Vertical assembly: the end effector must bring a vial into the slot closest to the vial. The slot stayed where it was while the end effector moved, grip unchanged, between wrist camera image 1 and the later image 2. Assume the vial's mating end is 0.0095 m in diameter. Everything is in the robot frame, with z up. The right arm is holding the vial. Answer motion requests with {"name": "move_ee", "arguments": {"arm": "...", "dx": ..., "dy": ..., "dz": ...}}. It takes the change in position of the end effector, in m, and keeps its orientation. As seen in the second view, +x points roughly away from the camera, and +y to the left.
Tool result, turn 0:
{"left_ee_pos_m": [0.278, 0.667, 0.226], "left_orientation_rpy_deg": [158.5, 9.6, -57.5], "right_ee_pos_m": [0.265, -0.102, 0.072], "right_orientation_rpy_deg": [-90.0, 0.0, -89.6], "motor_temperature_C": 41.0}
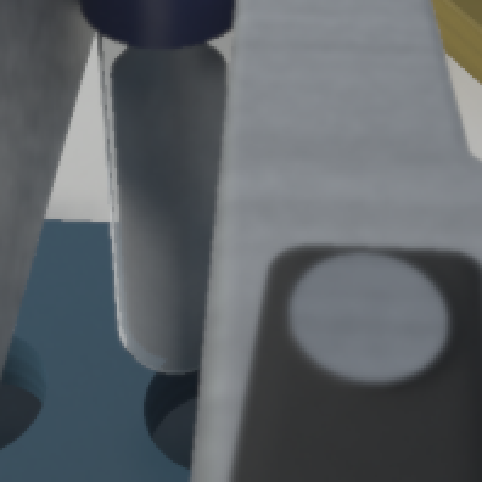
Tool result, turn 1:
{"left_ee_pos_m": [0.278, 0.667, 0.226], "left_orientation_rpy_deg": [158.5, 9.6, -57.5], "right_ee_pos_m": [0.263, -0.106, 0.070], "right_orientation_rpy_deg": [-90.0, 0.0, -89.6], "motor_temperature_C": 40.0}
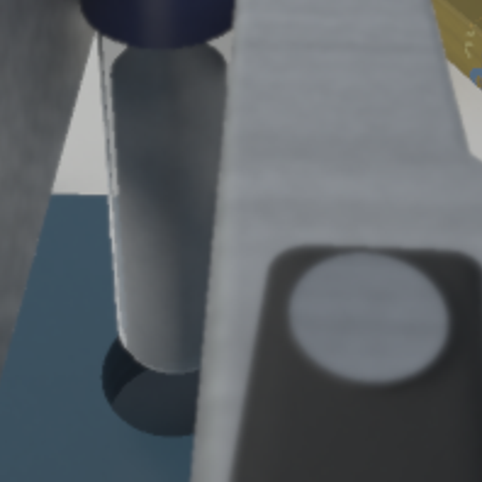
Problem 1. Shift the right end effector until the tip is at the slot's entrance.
{"name": "move_ee", "arguments": {"arm": "right", "dx": 0.001, "dy": 0.000, "dz": -0.006}}
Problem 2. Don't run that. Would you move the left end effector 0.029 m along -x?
{"name": "move_ee", "arguments": {"arm": "left", "dx": -0.029, "dy": 0.000, "dz": 0.000}}
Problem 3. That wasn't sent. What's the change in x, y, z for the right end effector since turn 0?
[-0.002, -0.004, -0.002]
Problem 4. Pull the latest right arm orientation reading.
[-90.0, 0.0, -89.6]
